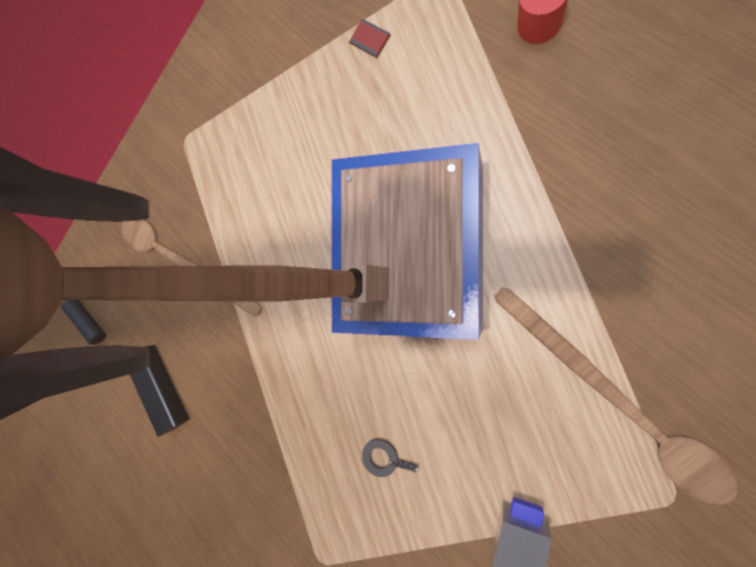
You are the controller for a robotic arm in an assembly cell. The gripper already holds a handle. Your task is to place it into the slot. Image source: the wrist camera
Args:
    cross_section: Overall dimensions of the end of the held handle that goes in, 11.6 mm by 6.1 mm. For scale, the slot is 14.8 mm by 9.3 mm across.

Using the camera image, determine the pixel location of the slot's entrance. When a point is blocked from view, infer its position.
(353, 283)
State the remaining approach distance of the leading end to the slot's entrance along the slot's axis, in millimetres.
3.2 mm
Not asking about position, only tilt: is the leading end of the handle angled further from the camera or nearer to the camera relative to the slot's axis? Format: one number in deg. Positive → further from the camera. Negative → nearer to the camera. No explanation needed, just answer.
0
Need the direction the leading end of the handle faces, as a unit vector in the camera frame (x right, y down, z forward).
[0.31, 0.00, 0.95]
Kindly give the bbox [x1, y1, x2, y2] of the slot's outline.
[344, 268, 362, 298]
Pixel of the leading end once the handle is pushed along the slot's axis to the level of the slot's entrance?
(353, 283)
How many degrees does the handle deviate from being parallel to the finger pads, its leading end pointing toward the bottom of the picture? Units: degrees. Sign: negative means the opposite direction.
0
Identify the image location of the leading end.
(351, 283)
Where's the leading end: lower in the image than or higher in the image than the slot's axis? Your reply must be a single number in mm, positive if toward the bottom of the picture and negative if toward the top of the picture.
0.0
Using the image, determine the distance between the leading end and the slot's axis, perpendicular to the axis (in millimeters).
0.0
